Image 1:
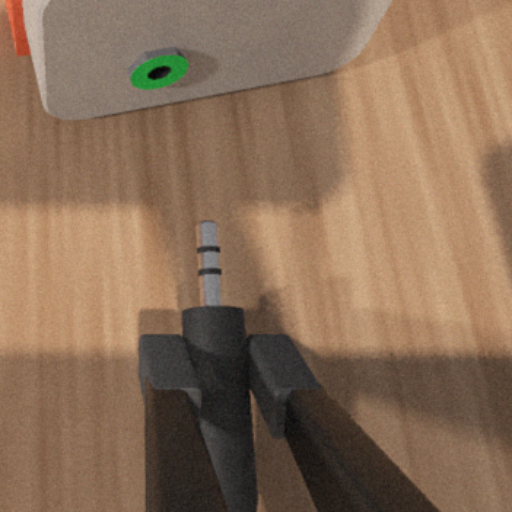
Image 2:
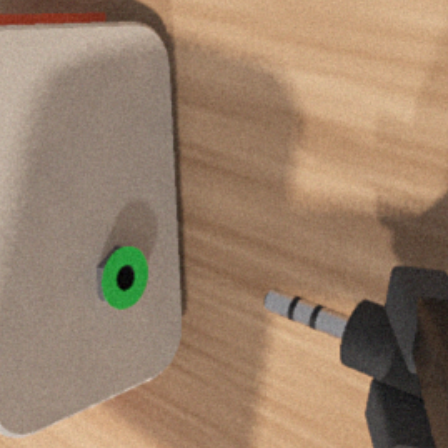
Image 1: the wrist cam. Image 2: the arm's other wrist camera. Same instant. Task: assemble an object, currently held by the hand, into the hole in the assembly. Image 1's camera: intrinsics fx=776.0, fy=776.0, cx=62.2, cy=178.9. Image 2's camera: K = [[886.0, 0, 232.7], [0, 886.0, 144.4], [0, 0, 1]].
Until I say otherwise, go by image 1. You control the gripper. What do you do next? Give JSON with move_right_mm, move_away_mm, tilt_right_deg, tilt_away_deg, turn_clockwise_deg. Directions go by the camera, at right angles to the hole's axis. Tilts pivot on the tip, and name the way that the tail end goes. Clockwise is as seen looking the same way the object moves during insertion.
{"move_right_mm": -0.2, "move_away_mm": -2.2, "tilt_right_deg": 13, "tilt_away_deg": -3, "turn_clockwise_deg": 0}
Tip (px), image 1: (206, 222)
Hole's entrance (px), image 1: (159, 72)
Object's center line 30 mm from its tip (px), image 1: (219, 420)
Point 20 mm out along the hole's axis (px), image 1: (191, 176)
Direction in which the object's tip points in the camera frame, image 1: [0.00, -0.94, 0.33]
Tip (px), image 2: (268, 298)
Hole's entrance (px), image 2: (125, 277)
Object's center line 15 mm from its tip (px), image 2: (362, 335)
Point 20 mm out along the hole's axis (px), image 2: (220, 298)
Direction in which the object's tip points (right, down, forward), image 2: [-0.82, -0.24, 0.51]
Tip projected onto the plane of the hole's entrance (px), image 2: (134, 270)
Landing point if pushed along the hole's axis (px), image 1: (162, 78)
